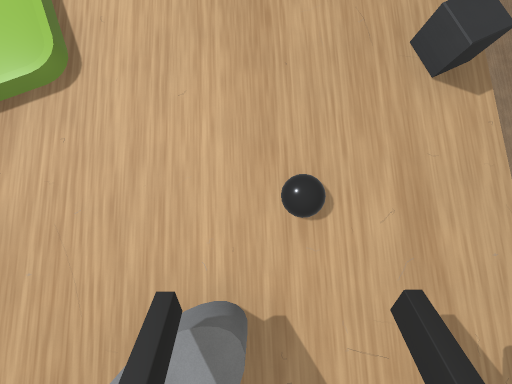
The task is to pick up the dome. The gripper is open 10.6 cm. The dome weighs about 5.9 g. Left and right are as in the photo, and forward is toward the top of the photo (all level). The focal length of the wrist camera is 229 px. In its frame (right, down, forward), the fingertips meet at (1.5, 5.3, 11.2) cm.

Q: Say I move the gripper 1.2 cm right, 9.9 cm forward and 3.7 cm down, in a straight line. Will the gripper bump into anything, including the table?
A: No

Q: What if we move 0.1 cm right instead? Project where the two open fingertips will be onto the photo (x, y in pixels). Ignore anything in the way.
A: (180, 301) and (397, 300)

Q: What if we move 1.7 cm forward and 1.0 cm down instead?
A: (186, 262) and (382, 261)
